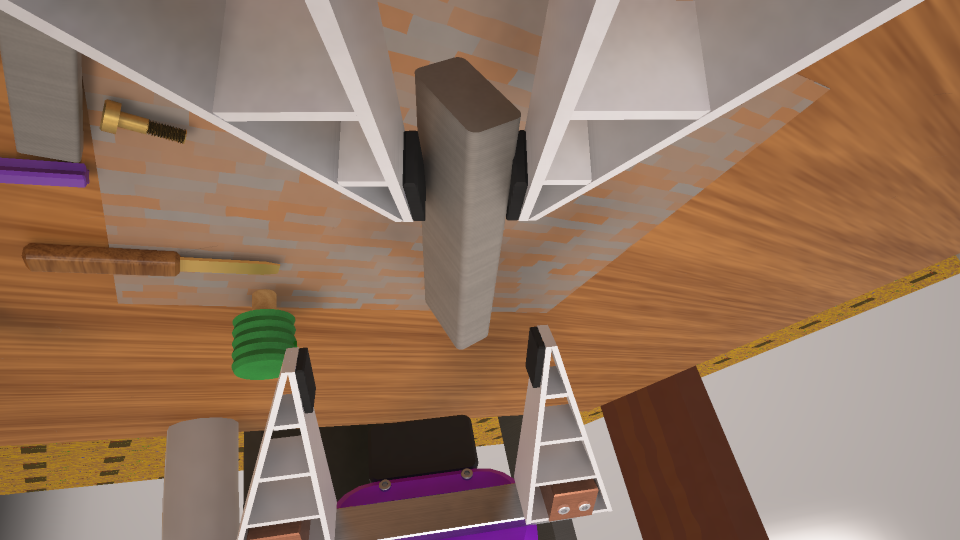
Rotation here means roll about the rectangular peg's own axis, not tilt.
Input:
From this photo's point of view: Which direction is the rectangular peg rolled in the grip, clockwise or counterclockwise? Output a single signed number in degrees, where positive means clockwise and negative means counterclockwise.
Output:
-31.1
